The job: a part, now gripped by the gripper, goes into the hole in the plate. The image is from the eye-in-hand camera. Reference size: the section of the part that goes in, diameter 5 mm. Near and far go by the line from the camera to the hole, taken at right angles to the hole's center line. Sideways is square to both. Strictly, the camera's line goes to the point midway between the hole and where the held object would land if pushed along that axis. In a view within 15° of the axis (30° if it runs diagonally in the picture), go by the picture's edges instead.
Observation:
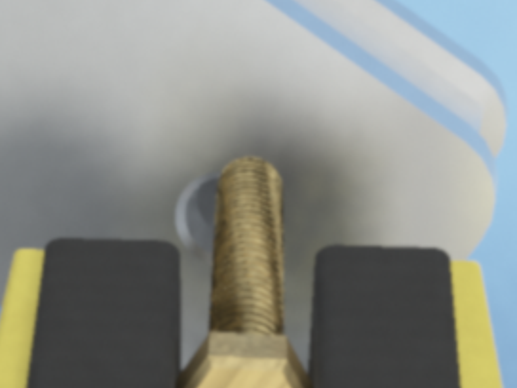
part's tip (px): [249, 185]
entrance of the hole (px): [224, 219]
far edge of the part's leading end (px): [234, 211]
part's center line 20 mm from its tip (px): [246, 302]
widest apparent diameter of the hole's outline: 84 px
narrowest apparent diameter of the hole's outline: 79 px
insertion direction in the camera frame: [0.16, -0.34, 0.93]
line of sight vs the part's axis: 22°
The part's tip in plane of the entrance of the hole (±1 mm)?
yes
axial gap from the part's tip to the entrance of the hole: 0.6 mm
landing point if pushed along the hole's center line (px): [251, 183]
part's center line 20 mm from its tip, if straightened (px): [199, 269]
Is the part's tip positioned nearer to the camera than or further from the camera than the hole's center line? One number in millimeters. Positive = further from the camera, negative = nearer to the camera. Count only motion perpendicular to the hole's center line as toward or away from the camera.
-3.6
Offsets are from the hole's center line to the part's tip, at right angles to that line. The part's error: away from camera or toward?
Toward the camera.
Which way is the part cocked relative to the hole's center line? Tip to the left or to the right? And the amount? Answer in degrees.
11° left
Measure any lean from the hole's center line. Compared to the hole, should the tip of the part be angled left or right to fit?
Right.
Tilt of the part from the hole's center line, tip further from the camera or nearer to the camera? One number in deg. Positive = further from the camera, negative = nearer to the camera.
-1
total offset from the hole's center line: 3.6 mm
